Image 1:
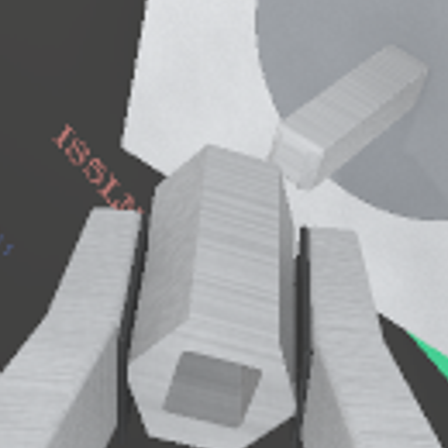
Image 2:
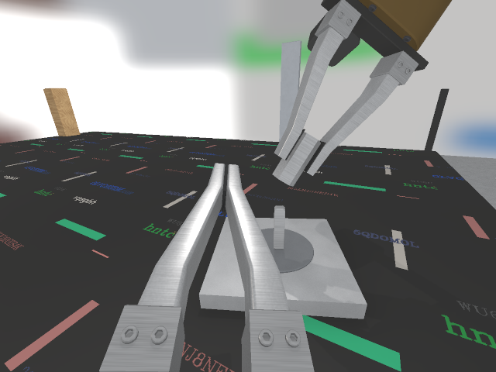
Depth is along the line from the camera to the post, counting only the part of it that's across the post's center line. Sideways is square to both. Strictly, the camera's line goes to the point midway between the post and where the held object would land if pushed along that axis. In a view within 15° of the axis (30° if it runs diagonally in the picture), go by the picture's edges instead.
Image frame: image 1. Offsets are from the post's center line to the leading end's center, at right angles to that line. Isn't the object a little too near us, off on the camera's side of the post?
Yes
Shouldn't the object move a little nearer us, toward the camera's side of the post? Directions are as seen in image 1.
No
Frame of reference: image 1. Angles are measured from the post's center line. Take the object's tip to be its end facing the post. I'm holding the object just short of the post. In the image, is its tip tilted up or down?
Up
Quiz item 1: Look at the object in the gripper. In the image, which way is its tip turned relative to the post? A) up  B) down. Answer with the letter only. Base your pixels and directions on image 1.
A
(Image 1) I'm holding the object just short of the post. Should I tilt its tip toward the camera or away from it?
Toward the camera.
